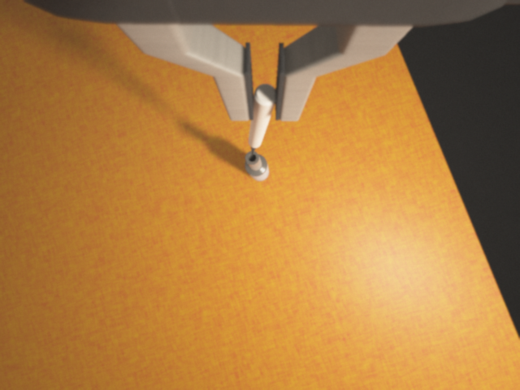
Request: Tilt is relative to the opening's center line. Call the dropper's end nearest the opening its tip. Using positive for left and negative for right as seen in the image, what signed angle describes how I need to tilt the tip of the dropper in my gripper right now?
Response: -9°
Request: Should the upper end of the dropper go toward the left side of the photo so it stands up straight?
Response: Yes
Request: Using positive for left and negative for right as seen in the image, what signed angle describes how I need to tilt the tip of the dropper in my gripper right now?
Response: -9°
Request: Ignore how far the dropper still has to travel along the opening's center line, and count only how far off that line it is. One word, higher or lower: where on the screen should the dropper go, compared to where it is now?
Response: lower
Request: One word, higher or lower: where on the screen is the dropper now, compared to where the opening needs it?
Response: higher
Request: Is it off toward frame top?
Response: Yes
